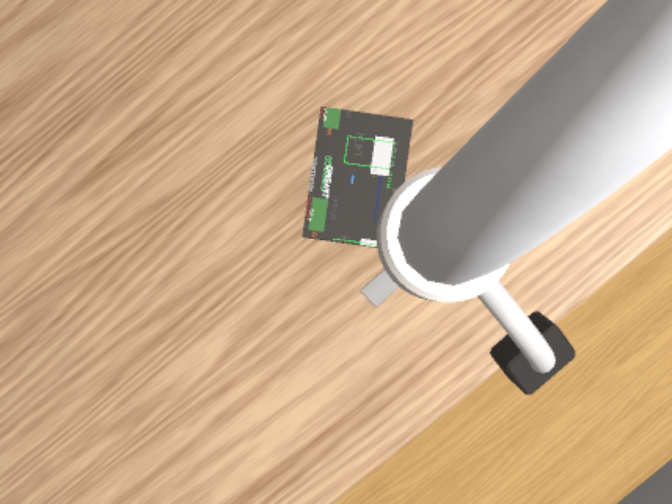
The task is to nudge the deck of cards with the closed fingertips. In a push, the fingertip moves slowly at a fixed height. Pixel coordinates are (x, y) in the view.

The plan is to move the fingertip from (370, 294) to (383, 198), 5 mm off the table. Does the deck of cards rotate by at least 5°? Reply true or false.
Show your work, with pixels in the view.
In the view, it goes mostly up.
The center of mass is at (357, 178).
The push's line passes right of the center of mass.
Pushing up, right of the center of mass, turns it counterclockwise.
Answer: true
